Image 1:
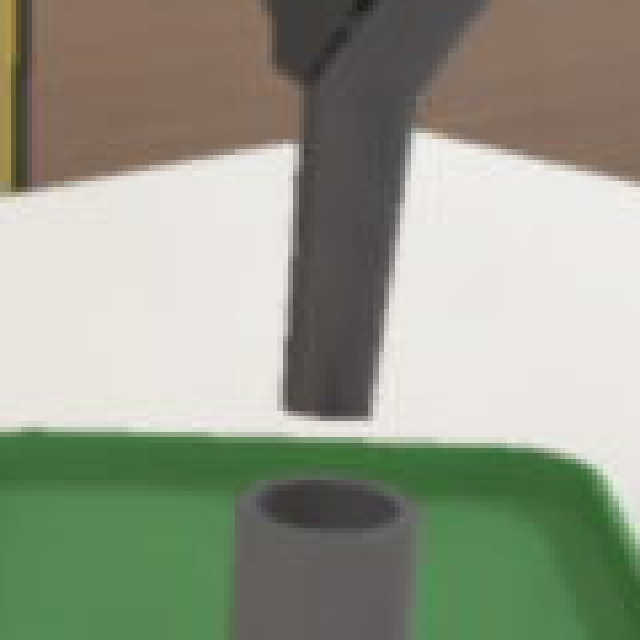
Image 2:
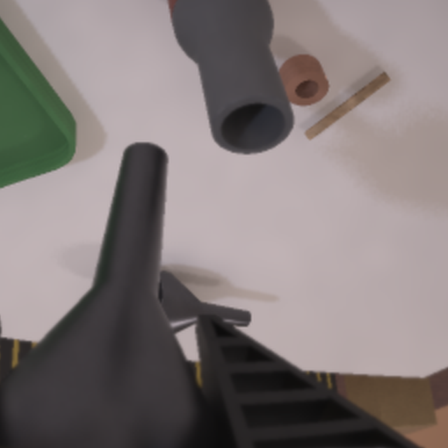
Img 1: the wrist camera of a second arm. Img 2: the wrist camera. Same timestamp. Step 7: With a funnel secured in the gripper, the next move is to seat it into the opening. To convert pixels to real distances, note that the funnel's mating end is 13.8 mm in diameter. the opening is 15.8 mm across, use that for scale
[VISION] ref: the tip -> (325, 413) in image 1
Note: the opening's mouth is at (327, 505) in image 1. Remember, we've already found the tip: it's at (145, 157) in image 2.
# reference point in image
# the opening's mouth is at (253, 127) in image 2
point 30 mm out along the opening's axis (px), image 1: (343, 235)
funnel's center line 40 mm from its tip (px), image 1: (361, 73)
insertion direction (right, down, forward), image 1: [0.00, 0.92, 0.38]
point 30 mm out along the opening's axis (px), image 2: (278, 235)
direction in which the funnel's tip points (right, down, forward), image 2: [0.17, -0.86, 0.49]
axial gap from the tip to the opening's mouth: 2 mm
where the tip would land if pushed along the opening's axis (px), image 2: (145, 152)
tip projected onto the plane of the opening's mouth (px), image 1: (324, 426)
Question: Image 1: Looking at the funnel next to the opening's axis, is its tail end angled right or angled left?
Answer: right
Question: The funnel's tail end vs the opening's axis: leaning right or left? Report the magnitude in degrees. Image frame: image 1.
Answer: right, 2.9°
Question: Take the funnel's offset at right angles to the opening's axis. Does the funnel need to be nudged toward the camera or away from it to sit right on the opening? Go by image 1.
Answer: Toward it
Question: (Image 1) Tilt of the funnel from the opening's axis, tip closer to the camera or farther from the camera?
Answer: closer
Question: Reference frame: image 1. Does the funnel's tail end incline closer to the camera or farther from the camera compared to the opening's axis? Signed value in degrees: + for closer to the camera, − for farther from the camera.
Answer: -9.1
